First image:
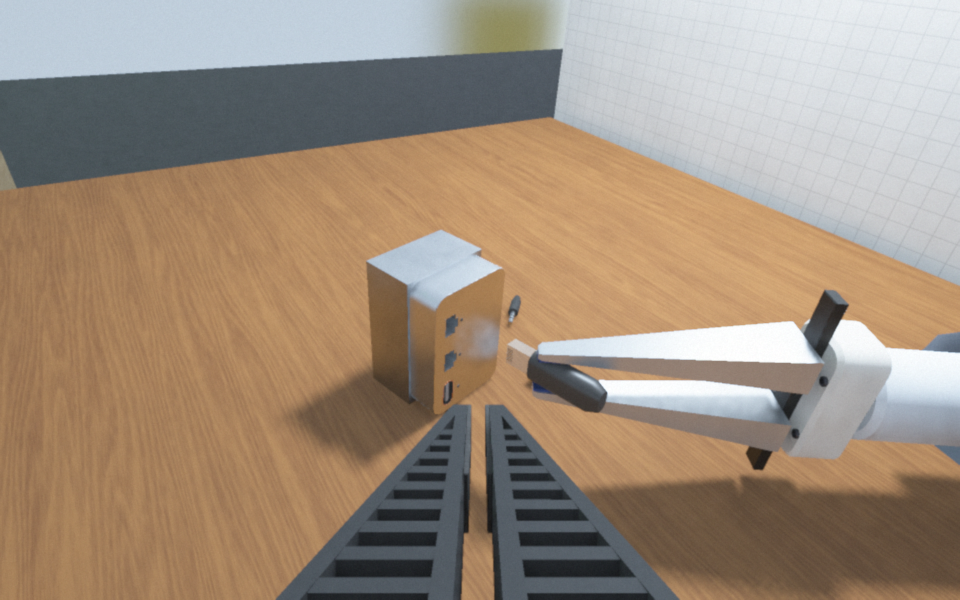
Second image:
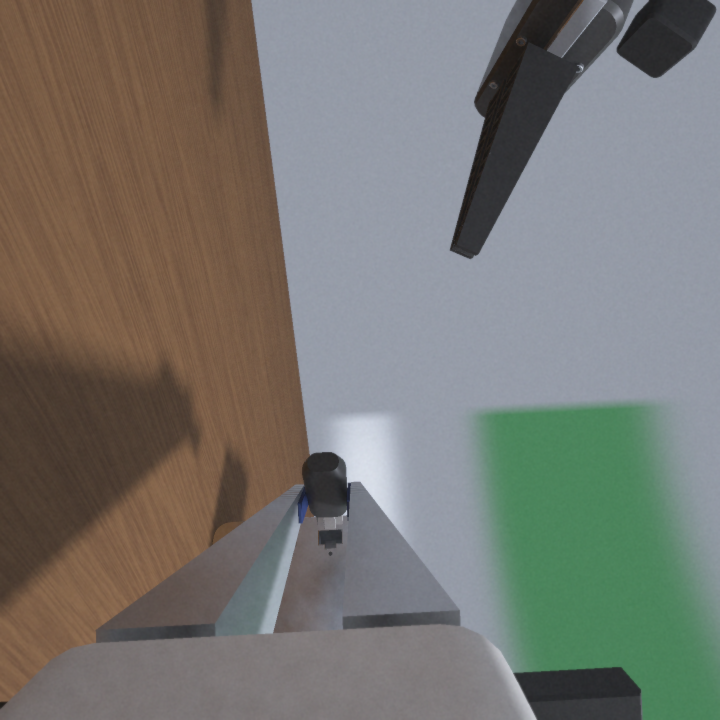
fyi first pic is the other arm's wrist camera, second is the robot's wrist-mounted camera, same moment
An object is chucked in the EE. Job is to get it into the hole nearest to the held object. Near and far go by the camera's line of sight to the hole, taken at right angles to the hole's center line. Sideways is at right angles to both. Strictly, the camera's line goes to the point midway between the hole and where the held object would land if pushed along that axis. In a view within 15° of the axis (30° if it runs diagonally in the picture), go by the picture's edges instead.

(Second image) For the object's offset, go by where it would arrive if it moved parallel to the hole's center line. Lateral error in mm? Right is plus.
2 mm
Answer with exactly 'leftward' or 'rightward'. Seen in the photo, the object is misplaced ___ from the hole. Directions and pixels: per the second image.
rightward
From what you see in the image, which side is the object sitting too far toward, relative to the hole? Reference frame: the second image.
The right
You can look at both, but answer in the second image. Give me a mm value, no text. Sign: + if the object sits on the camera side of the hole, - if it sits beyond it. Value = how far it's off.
5
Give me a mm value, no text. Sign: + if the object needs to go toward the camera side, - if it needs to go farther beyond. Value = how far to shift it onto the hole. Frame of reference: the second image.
-5
